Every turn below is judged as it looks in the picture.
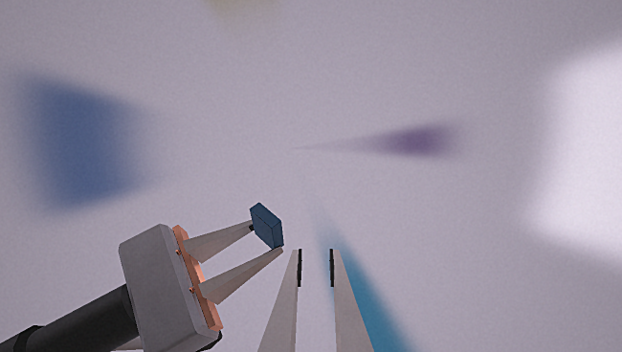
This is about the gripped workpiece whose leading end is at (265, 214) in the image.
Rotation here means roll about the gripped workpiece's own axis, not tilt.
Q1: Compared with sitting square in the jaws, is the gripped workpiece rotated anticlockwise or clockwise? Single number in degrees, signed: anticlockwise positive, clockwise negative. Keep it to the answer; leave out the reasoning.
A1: 17
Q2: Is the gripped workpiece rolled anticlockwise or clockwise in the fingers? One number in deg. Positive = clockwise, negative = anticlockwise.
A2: -17
